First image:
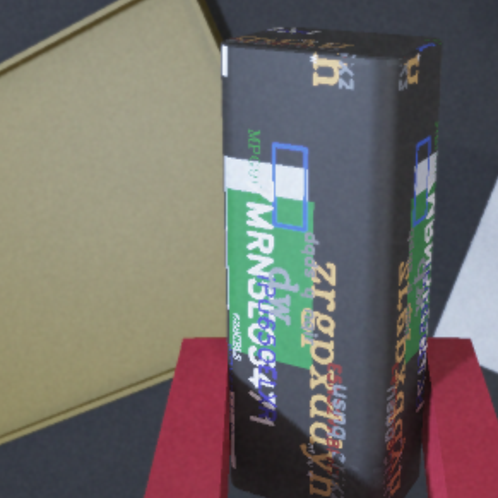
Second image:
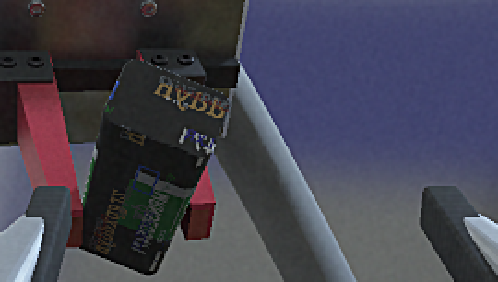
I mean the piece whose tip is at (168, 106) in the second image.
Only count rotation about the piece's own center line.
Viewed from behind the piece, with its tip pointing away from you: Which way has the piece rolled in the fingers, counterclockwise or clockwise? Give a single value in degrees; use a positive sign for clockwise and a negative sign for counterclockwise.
-28
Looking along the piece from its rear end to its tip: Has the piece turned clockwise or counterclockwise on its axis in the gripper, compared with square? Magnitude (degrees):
counterclockwise, 28°
